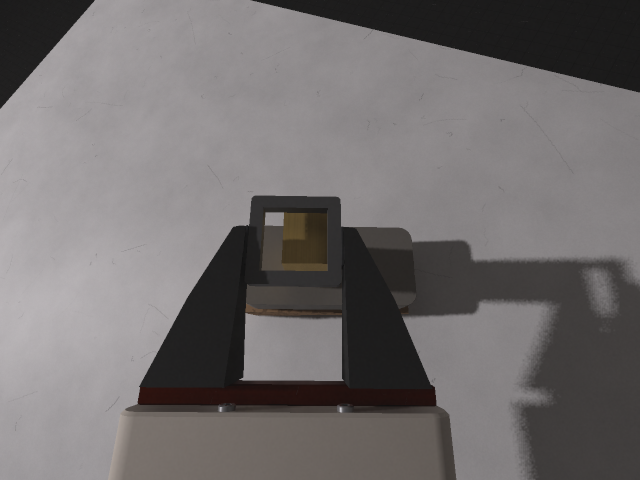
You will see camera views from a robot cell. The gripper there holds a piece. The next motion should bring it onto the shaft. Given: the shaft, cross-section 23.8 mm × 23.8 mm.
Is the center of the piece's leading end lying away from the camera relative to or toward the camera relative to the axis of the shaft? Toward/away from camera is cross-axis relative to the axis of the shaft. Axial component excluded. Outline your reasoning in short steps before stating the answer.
Leading end at (295, 242), shaft at (311, 235)
Gap along the axis ≈ 7.4 mm
Pushed straight on, it lands at (296, 247)
Its miss has a component of 10.6 px toward the camera
Scale that way ≈ 2.31 px/mm
Offset = 10.6 / 2.31 = 4.6 mm
So: toward
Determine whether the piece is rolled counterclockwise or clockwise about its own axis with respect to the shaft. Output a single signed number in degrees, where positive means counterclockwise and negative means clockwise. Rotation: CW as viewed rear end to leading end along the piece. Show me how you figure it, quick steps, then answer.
Across its leading end, its midline runs from (250, 241) to (340, 242)
Matched to the shaft, that would run from (250, 241) to (340, 242)
So it's rolled about 0°
So: 0
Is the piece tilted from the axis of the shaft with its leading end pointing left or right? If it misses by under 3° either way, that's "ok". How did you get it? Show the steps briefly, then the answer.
Leading end at (295, 242)
10 mm back along its center line: (293, 233)
If it were straight, that would be at (293, 233)
The difference has a component of 0.0 px right
At about 2.82 px/mm, that's 0.0 / 2.82 = 0.0 mm
Its rear end leans asin(0.0 / 10) = 0° that way
So: ok
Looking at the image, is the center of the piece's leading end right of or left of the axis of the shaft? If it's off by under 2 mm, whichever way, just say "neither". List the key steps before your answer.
Leading end at (295, 242), shaft at (311, 235)
Gap along the axis ≈ 7.4 mm
Pushed straight on, it lands at (296, 247)
Its miss has a component of 16.3 px left
Scale that way ≈ 2.43 px/mm
Offset = 16.3 / 2.43 = 6.7 mm
So: left
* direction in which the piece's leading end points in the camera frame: [-0.02, 0.31, 0.95]
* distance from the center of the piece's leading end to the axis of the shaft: 8.1 mm
